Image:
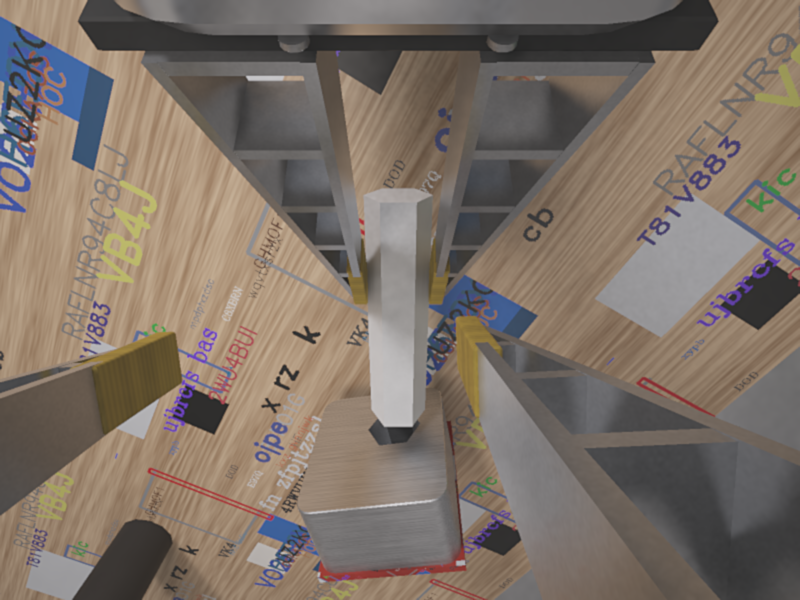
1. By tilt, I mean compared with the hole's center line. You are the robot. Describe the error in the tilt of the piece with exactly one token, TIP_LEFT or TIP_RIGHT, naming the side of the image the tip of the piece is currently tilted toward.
TIP_LEFT
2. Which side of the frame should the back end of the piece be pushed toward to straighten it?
Left
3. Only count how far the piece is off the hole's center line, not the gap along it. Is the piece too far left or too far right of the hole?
right
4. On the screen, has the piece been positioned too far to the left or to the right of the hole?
It has been positioned too far to the right.
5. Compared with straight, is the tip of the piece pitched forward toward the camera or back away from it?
The tip is pitched back away from the camera.
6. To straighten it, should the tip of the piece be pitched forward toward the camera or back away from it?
The tip should be pitched forward toward the camera.
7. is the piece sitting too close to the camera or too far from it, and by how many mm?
too close to the camera, 2.2 mm
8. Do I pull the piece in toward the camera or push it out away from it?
Push it out away from the camera, 2.2 mm.
